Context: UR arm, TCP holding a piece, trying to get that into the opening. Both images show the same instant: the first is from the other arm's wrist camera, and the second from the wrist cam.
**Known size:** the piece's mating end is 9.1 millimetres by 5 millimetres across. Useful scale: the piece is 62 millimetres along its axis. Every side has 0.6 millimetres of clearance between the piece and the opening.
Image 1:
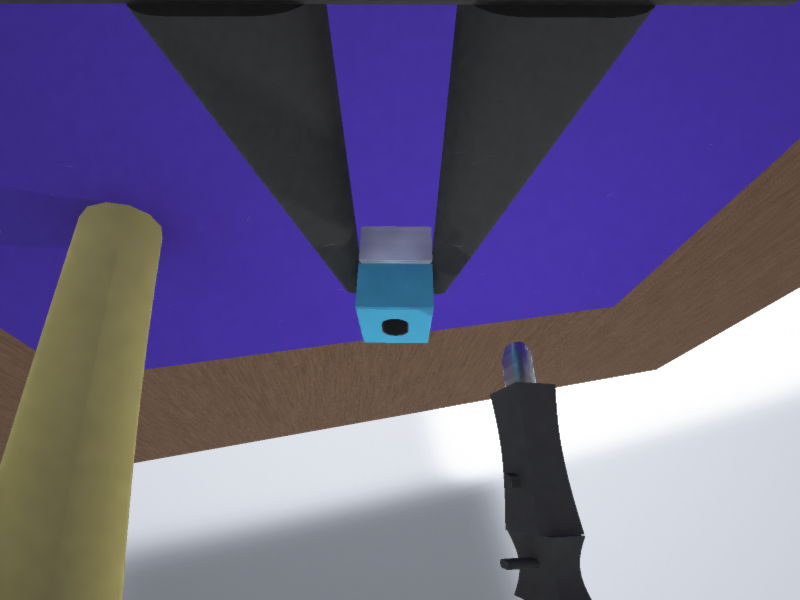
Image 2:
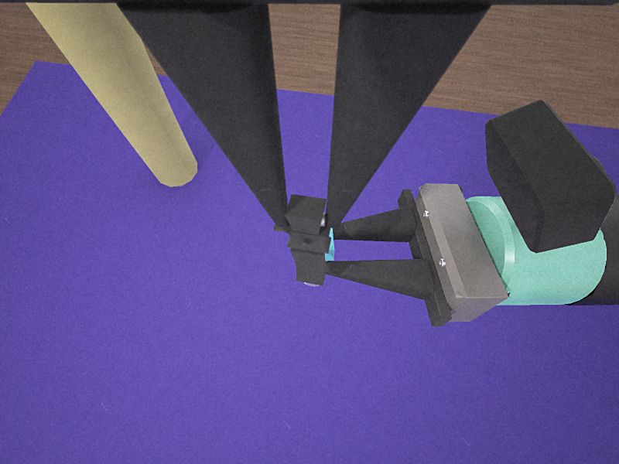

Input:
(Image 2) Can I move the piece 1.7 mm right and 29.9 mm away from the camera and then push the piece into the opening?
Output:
No. Roll the piece 14.3° counterclockwise, as seen from its back end. Then make that move, and slide it straight in.

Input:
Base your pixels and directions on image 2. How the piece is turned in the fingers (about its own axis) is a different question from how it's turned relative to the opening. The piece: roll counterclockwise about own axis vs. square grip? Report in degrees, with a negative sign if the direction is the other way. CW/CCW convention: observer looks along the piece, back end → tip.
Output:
-11.0
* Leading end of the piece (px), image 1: (514, 345)
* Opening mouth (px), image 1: (395, 327)
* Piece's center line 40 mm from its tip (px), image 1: (542, 532)
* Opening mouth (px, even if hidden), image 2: (314, 237)
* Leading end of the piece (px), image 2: (312, 283)
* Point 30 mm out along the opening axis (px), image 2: (313, 203)
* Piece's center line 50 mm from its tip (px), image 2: (307, 228)
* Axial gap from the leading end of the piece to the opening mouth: 3.5 mm
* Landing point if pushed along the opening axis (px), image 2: (312, 286)
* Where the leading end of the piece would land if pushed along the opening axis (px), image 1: (512, 332)

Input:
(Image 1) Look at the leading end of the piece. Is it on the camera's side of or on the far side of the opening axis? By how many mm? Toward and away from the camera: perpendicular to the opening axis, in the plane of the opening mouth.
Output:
Far side, 6.7 mm

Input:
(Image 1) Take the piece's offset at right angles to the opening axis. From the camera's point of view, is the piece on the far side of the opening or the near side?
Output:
The far side
